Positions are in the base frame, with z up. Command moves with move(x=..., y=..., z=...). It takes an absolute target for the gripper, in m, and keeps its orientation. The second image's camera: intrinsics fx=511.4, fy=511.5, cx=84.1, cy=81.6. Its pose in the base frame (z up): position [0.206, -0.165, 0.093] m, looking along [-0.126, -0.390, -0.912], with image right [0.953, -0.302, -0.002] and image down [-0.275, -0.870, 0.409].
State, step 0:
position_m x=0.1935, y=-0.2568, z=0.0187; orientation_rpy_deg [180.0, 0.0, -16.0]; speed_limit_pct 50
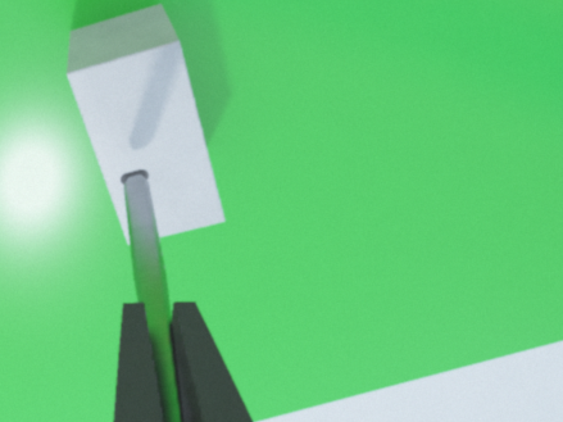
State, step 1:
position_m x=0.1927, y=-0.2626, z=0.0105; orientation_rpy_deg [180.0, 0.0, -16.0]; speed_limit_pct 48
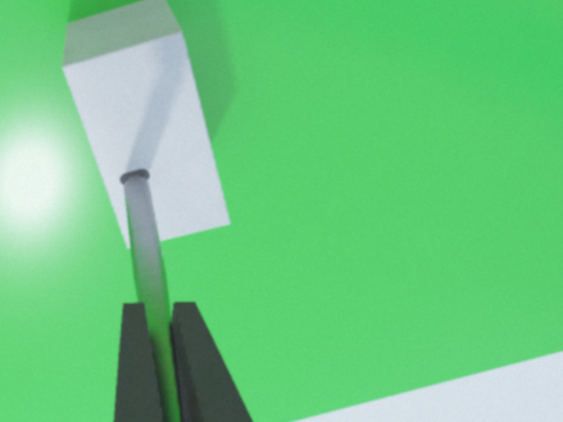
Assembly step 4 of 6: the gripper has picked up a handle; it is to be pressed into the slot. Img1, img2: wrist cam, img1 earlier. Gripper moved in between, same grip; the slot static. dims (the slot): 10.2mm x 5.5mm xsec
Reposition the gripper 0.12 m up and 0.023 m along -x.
move(x=0.1697, y=-0.2626, z=0.1305)
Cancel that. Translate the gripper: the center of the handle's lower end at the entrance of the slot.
move(x=0.1926, y=-0.2625, z=0.0101)
